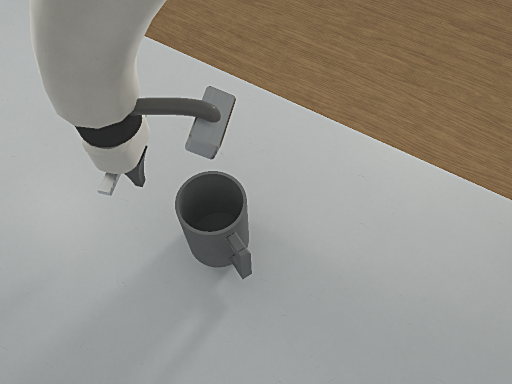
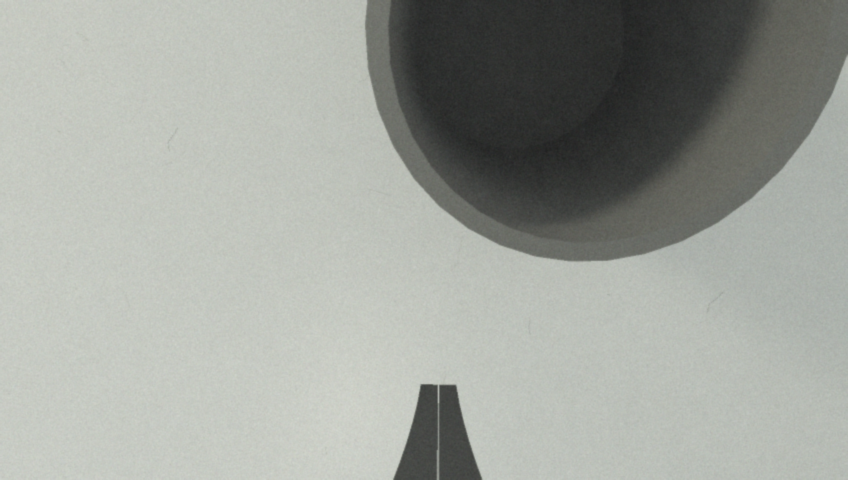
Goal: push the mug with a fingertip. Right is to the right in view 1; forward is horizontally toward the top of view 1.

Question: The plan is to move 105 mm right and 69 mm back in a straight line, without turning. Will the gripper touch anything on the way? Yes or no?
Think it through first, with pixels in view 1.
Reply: Path of the gripper's tip: (140, 183) to (231, 239)
Height above the table: 54 mm to 54 mm
After 51 mm, a finger hits the mug at (177, 193).
Answer: Yes
